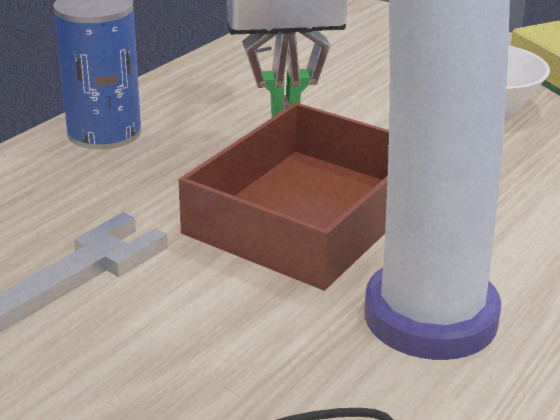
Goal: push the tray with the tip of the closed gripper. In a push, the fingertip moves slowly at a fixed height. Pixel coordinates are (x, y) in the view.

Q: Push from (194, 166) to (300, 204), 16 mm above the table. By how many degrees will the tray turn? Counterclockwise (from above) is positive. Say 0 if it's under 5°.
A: 14
